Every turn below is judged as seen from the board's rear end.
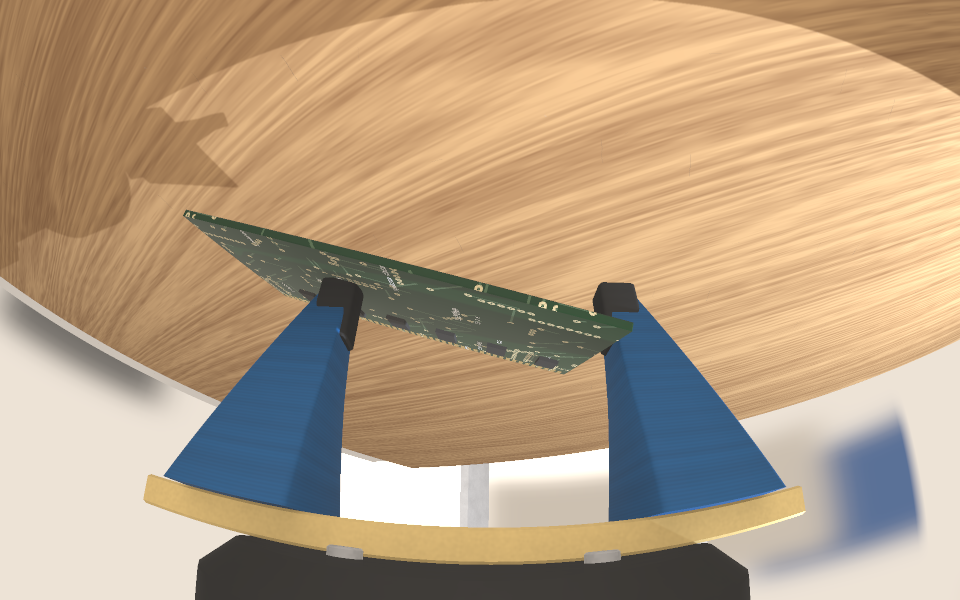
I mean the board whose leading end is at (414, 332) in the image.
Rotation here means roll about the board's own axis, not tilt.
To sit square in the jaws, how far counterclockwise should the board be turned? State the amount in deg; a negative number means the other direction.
+14
